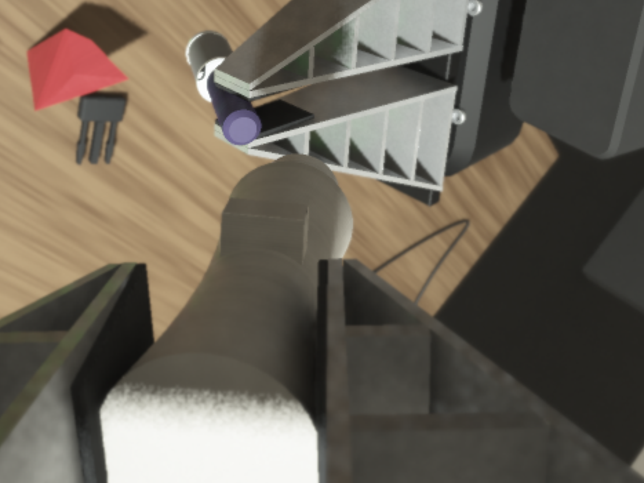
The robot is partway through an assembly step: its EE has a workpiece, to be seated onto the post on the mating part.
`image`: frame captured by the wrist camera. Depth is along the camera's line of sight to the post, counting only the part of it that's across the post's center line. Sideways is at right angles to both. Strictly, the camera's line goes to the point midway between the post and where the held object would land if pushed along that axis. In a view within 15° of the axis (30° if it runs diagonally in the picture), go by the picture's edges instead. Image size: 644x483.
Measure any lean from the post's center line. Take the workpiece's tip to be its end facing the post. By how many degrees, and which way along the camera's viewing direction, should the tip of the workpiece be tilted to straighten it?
17° toward the camera
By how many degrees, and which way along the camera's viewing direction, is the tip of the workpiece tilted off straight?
17° away from the camera
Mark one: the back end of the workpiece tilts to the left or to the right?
left
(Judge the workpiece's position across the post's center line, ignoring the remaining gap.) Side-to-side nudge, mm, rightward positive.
-4.7 mm
